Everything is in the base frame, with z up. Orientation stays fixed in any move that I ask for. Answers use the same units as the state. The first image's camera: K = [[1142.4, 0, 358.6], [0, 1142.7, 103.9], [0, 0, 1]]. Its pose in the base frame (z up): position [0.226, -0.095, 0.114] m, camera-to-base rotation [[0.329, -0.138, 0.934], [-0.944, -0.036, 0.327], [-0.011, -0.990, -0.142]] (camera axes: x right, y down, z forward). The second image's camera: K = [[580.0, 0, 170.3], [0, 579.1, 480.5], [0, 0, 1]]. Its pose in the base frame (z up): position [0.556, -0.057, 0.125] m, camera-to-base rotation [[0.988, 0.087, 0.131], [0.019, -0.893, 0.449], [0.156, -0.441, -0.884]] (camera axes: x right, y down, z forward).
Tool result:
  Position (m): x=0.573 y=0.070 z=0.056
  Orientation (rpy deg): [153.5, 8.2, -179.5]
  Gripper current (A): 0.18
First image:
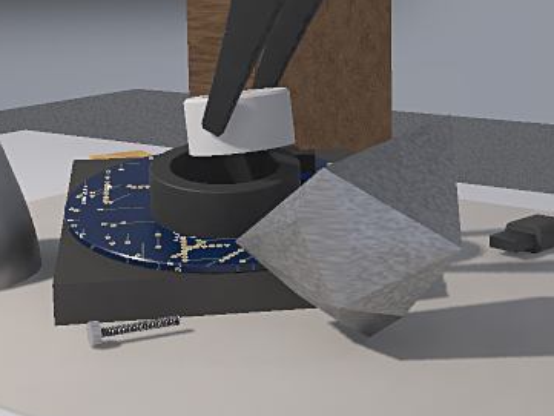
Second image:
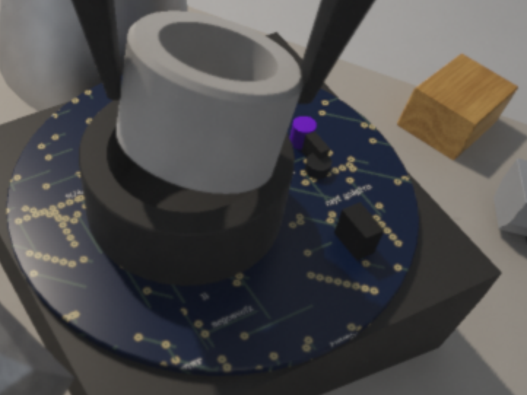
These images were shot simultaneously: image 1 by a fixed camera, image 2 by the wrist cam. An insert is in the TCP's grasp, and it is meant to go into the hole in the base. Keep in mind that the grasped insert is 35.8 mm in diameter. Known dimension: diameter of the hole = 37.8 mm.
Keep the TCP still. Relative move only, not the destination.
x=0.000 y=0.000 z=0.000

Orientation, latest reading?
[153.5, 8.2, -179.5]
